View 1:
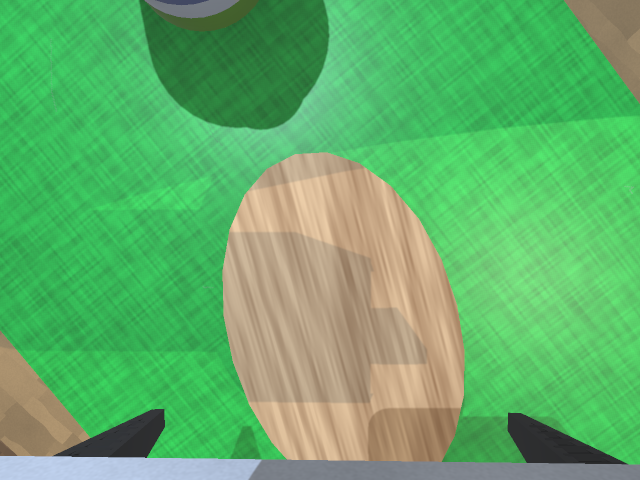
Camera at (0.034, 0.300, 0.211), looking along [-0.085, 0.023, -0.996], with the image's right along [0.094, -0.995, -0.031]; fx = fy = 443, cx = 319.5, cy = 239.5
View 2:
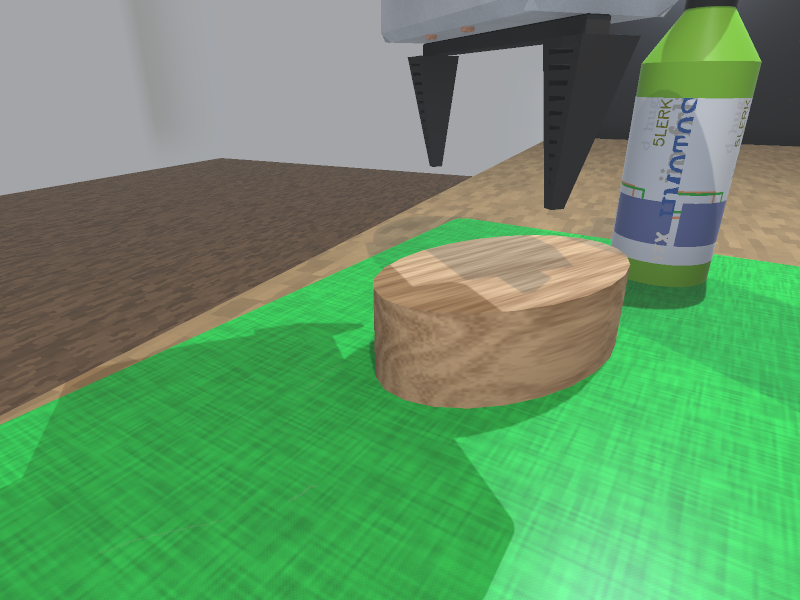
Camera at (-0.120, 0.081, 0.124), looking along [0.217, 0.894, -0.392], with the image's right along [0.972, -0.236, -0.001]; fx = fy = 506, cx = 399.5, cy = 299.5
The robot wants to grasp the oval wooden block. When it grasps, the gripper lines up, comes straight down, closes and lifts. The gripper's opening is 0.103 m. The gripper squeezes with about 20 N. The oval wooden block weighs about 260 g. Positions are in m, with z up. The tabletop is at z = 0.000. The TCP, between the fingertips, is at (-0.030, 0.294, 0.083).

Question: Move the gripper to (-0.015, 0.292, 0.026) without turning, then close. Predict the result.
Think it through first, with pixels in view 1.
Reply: Open fingertips: (220, 319) and (463, 320)
Their height above the table: 0.026 m
Way in: clear.
The fingers overlap it by 0.017 m from their tips.
Width at the pads: 0.091 m
Once gripped, the pads press on it about 10° from head-on.
Weight: about 260 g
Center of mass: (342, 319), 0.001 m horizontally from the middle of where it's gripped
The pads can hold that.
Answer: It's held firmly, and lifts cleanly.
